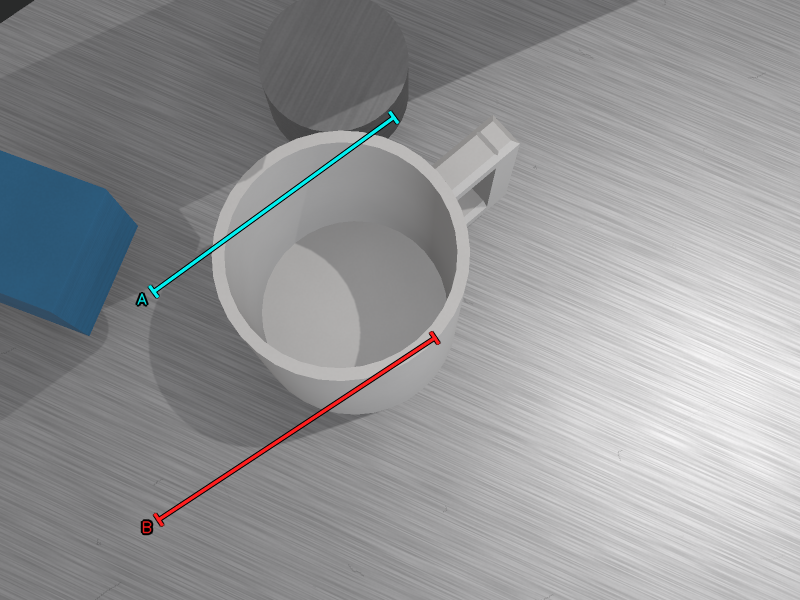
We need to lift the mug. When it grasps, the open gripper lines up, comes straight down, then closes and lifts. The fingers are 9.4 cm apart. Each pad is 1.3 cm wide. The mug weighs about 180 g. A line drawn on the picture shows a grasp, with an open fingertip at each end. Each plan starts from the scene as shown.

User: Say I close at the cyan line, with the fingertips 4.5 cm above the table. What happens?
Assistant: A finger catches its edge, and pushes it aside.

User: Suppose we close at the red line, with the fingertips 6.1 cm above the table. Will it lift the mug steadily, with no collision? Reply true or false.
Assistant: false
